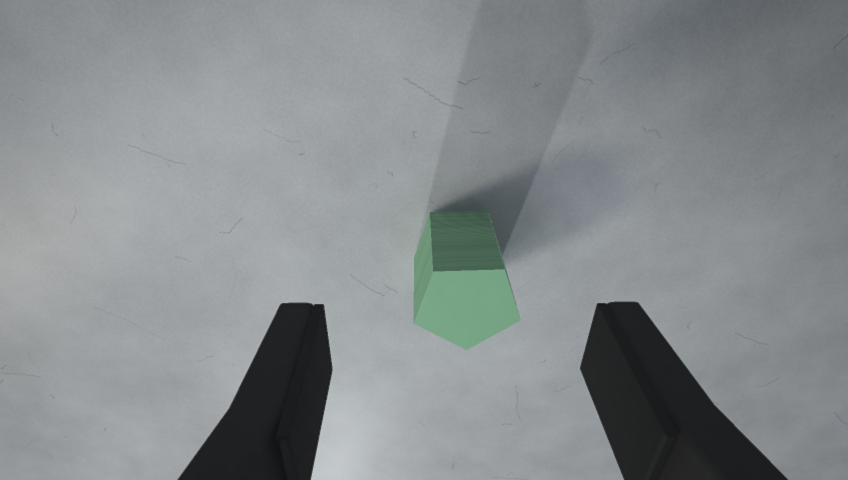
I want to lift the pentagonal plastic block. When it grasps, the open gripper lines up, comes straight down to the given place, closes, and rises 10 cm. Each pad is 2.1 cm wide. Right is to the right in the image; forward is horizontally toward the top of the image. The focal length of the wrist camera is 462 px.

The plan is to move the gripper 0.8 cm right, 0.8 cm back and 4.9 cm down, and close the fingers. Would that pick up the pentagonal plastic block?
Yes.

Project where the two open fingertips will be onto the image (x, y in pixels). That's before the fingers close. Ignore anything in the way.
(378, 250) and (558, 249)

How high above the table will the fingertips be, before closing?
2.3 cm
